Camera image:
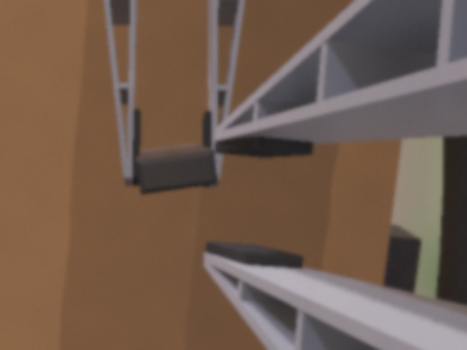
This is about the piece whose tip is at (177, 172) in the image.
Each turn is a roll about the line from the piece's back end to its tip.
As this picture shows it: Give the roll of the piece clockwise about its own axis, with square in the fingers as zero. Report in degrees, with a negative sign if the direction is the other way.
-9
